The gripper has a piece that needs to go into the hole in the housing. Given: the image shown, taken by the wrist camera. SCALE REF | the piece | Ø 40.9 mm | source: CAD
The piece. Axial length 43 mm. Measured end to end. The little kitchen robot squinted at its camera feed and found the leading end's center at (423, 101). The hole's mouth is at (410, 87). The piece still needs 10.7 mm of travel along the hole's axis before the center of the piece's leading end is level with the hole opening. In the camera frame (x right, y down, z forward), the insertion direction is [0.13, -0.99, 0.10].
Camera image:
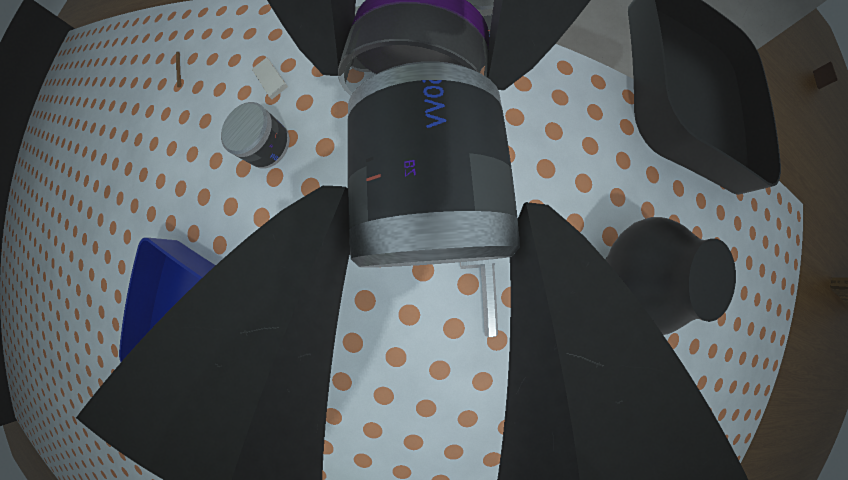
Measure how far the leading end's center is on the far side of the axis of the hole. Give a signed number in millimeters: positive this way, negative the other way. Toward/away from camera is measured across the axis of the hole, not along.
-11.2

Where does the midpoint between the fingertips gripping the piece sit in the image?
(434, 213)

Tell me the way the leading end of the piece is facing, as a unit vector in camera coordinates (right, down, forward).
[-0.07, -0.99, 0.10]

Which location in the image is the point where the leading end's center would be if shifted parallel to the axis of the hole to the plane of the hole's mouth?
(428, 70)

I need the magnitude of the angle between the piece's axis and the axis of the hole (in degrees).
11°
